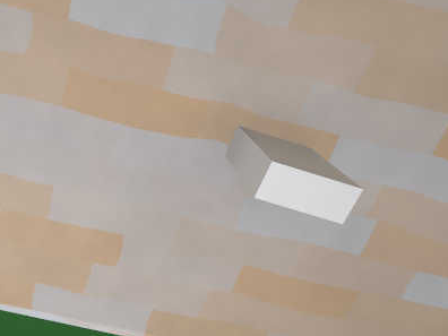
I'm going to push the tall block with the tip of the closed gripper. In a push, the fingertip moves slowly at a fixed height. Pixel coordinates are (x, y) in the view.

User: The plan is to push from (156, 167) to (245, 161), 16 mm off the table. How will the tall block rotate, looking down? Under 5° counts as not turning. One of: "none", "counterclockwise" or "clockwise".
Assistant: none
